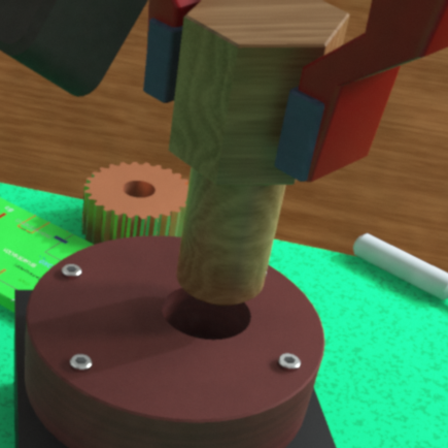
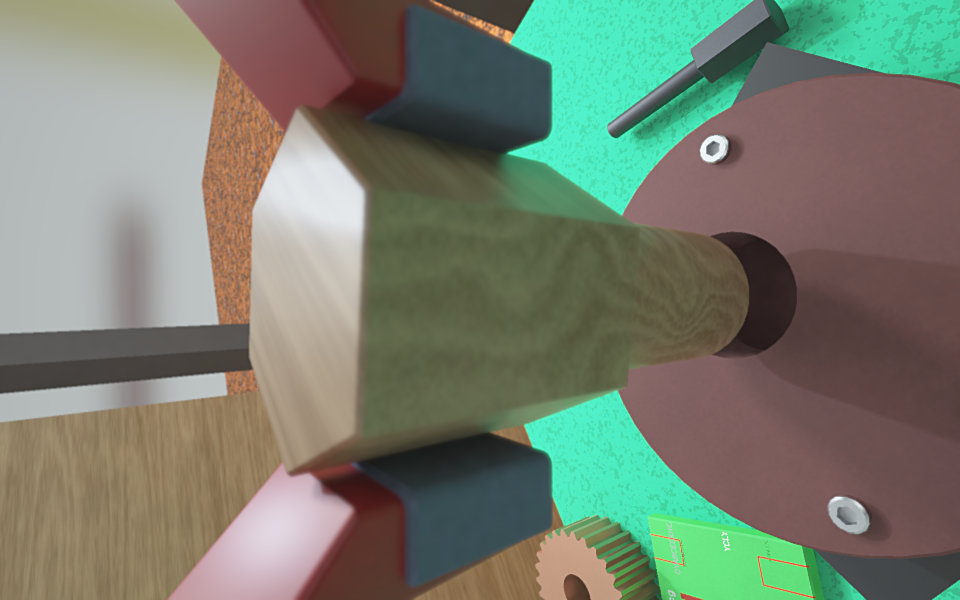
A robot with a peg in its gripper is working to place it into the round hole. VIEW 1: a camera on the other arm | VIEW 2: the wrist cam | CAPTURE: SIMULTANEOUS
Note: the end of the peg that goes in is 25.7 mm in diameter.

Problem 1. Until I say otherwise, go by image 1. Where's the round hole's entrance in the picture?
(206, 311)
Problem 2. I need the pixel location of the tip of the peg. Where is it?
(218, 282)
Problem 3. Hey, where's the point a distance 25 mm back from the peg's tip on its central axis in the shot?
(231, 210)
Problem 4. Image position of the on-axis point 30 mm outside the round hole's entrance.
(222, 227)
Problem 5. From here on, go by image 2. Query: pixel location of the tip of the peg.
(688, 295)
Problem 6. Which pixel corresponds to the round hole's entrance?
(727, 295)
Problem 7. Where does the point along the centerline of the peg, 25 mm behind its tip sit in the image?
(613, 295)
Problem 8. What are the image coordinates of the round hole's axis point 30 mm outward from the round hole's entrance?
(641, 297)
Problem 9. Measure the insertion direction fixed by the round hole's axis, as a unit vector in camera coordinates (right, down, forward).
[0.80, -0.01, 0.60]
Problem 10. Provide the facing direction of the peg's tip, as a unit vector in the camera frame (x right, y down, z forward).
[0.78, 0.00, 0.63]
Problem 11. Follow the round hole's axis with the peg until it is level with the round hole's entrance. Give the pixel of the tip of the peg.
(712, 295)
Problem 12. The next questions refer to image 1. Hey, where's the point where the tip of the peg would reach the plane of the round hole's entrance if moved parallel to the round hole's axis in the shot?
(213, 308)
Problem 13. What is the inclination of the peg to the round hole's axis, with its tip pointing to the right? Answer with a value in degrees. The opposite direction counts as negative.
1
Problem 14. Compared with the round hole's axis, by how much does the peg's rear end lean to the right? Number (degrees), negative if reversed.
-1
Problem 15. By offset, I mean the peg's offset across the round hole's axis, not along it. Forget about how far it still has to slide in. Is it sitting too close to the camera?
No
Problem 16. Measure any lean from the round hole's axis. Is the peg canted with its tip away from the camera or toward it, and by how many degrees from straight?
Tip away from the camera, 2°
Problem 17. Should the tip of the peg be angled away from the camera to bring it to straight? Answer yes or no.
no
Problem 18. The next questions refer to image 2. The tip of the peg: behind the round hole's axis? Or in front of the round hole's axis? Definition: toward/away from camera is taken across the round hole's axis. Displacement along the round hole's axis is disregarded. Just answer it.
Behind
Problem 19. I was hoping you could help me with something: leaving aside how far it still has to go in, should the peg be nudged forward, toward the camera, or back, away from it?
forward
